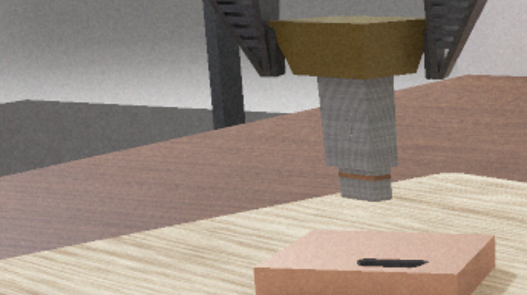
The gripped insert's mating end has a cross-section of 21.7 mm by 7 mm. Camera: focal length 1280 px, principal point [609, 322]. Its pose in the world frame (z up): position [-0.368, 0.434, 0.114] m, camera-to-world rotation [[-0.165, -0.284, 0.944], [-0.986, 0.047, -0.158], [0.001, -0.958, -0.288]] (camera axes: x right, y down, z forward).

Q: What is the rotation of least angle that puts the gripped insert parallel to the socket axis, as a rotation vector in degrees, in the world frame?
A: [1, 0, 0]
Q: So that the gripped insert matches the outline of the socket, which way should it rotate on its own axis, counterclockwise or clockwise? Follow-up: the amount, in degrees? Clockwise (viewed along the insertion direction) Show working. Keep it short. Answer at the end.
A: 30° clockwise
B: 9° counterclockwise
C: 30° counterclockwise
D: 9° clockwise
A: Across its bottom, its midline runs from [357, 199] to [371, 196]
Matched to the socket, that would run from [361, 200] to [367, 196]
So it's rolled about 30° clockwise
Answer: C
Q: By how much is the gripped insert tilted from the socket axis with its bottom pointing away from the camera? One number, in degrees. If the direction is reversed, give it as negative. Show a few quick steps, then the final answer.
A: If it were straight, the gripped insert would be seen about 79° from end-on
It's seen about 79° from end-on
Its top leans 79 - 79 = 0°
Answer: 0
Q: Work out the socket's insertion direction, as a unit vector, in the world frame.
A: [0.00, 0.00, -1.00]
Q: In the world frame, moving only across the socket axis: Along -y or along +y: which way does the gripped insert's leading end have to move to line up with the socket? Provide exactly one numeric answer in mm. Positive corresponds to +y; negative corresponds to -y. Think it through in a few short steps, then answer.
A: Move right ≈ 7.9 mm, along [0.02, -1.00, 0.00]
Move farther from the camera ≈ 4.6 mm, along [1.00, 0.02, 0.00]
y: 7.9 × -1.0 + 4.6 × 0.02 = -7.8 mm
Answer: -7.8
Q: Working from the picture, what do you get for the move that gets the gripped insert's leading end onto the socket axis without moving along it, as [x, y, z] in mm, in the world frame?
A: [4.7, -7.9, 0.0]
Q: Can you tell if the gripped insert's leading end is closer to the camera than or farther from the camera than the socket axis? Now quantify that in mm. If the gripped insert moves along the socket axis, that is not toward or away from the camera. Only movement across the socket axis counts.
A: Unclear from this view: somewhere between 9.0 mm closer and 1.0 mm farther. A closer look or another angle would help.
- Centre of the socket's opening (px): [390, 263]
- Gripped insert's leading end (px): [364, 198]
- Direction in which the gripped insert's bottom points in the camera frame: [0.02, 0.96, 0.28]
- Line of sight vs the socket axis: 76°
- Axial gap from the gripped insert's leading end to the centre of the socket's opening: 24.8 mm
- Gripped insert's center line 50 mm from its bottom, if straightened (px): [356, 52]
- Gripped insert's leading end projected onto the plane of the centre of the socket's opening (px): [368, 267]
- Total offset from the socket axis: 9.2 mm
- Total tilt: 1°
